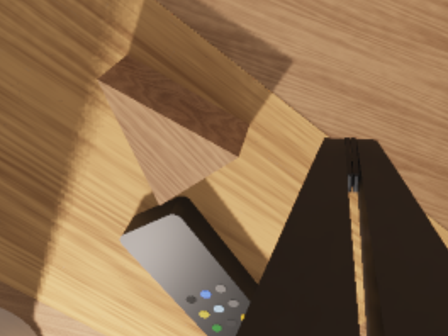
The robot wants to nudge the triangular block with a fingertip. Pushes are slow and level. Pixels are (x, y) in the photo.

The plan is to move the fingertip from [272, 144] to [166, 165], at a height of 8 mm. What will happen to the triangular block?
It slides, and turns clockwise by about 15° (seen from above).
